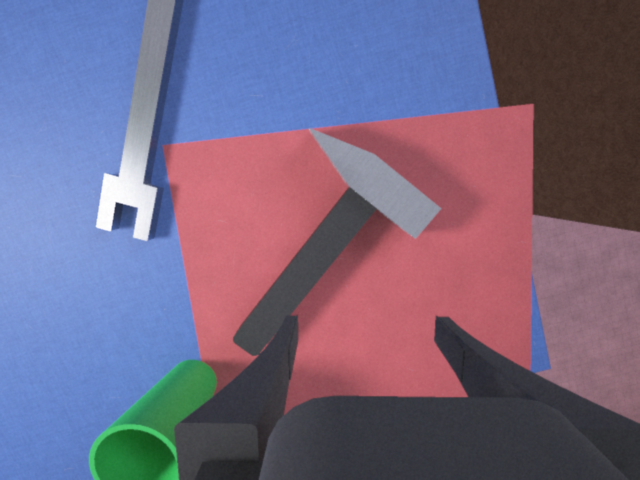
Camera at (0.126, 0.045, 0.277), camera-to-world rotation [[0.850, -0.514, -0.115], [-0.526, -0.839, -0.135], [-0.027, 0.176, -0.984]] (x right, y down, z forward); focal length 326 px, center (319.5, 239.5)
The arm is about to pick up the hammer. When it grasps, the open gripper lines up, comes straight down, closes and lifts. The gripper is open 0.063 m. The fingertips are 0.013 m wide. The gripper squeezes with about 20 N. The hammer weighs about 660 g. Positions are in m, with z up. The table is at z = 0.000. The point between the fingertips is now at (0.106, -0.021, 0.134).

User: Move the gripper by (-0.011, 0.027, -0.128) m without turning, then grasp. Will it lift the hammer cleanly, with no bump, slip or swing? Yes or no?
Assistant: No
